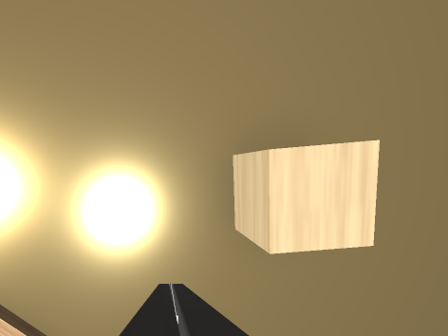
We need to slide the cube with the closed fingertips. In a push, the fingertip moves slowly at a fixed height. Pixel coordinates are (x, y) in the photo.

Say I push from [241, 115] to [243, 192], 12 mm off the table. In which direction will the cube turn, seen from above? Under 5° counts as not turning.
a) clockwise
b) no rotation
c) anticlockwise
c
